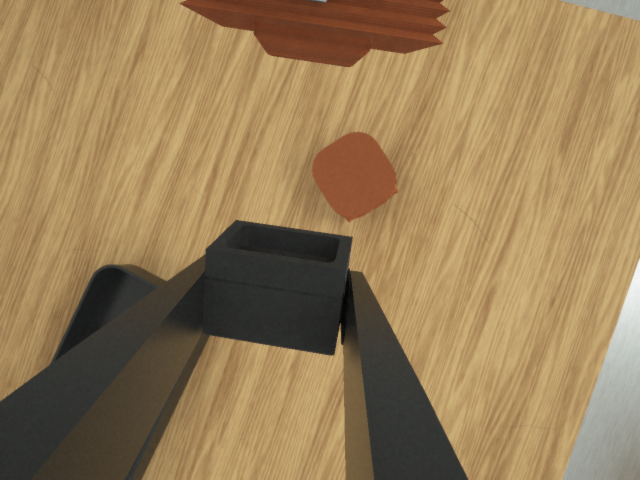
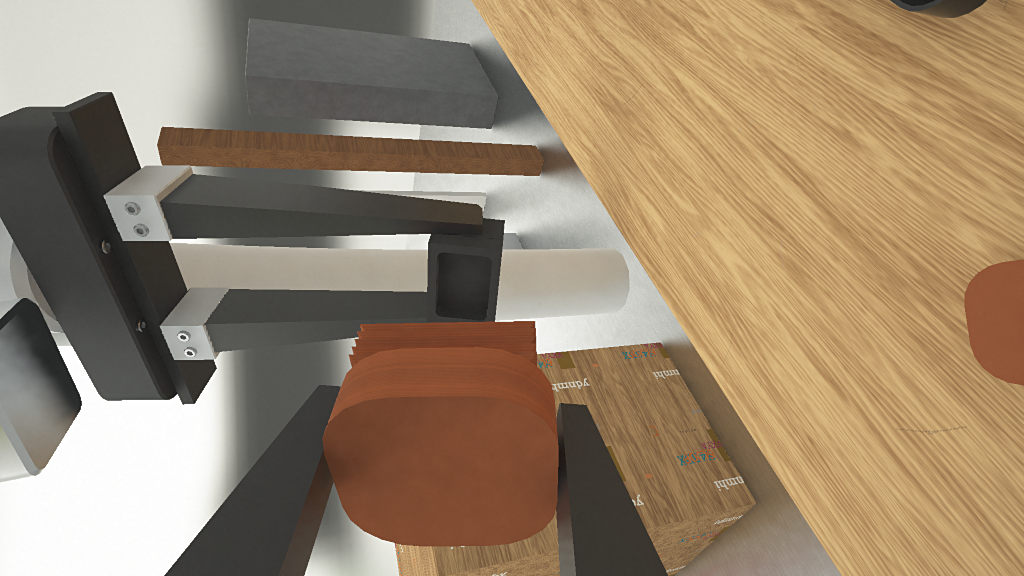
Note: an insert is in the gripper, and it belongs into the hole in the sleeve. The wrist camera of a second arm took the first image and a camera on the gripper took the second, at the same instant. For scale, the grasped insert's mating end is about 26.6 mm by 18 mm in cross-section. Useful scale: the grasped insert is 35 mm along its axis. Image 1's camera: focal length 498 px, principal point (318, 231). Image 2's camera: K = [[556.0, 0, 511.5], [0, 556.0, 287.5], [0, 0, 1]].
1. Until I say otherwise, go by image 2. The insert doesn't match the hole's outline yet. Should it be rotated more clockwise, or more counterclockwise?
It should be rotated more clockwise.

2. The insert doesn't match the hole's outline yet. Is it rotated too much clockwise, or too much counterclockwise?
It's rotated too much counterclockwise.

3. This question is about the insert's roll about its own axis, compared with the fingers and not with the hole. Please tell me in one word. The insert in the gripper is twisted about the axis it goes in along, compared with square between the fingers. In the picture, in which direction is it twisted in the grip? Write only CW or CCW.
CCW

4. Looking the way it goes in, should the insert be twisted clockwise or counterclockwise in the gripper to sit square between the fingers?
It should be twisted clockwise in the gripper.

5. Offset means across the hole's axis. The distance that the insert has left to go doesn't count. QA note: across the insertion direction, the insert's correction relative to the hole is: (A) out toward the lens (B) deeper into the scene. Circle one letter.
A

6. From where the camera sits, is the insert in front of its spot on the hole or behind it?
behind

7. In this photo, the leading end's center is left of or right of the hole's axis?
right

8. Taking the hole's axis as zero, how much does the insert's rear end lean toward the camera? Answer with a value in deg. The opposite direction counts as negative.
-1
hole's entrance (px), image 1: (285, 242)
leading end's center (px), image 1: (310, 60)
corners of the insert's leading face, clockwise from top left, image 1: (266, 53), (352, 66), (348, 67), (271, 56)
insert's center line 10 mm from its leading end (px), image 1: (315, 16)
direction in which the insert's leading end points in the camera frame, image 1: [-0.14, 0.95, 0.29]
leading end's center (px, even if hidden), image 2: (458, 378)
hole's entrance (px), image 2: (462, 287)
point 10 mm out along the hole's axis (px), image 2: (459, 303)
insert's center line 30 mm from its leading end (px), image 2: (447, 462)
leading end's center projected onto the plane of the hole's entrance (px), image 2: (471, 291)
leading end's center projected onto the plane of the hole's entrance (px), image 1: (292, 239)
